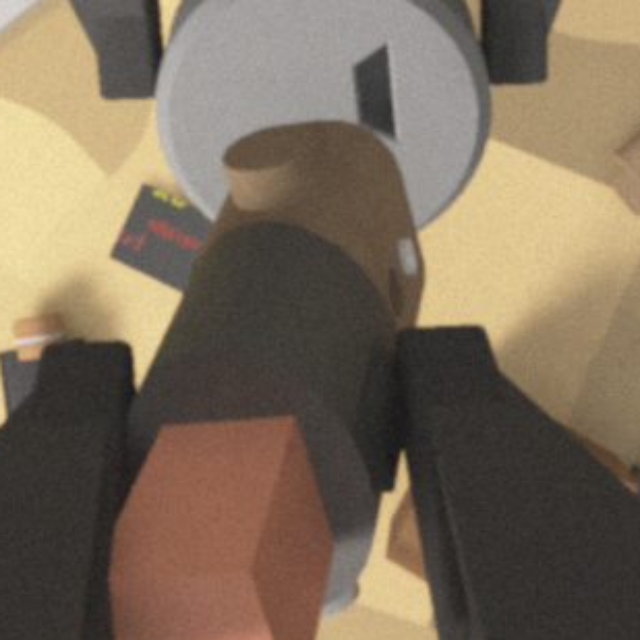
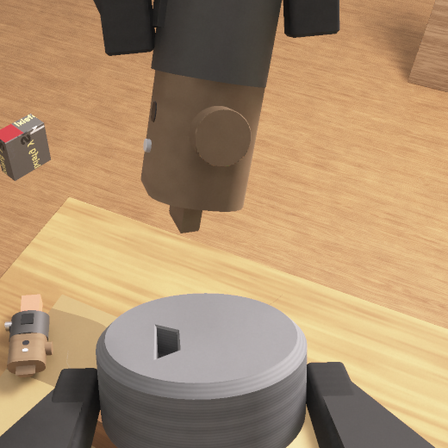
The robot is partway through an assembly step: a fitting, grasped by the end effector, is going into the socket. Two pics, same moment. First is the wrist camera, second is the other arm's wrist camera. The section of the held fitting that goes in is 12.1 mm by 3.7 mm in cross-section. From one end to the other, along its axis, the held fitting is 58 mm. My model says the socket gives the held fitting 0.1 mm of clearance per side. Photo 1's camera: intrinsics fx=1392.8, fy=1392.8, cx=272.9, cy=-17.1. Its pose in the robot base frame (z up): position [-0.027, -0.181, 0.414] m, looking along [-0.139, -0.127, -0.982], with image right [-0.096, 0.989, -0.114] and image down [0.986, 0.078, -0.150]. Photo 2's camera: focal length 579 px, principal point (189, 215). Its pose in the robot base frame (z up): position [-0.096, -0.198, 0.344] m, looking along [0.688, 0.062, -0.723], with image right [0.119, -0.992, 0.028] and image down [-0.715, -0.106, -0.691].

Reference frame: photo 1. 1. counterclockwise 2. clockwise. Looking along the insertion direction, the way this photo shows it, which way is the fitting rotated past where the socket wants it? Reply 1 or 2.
1
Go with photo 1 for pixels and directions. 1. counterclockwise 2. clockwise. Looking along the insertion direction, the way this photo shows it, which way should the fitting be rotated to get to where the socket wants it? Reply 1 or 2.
2
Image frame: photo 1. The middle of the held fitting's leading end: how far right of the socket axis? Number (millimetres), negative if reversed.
-4.1
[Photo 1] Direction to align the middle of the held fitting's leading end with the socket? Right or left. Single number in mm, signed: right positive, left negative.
4.1
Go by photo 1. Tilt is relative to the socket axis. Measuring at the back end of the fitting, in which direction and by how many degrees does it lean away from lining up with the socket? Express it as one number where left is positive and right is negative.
+11°
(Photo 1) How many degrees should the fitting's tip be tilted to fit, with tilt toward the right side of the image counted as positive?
-11°
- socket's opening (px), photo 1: (375, 94)
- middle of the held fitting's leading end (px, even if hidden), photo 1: (344, 194)
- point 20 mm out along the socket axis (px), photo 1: (382, 179)
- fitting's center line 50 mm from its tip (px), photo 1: (225, 556)
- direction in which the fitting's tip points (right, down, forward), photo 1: [0.21, -0.37, 0.90]
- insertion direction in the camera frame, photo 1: [0.03, -0.37, 0.93]
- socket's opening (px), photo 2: (167, 340)
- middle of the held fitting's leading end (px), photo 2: (184, 223)
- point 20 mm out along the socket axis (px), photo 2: (162, 239)
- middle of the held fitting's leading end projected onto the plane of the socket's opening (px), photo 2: (188, 339)
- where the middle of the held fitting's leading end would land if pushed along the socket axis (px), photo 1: (340, 96)
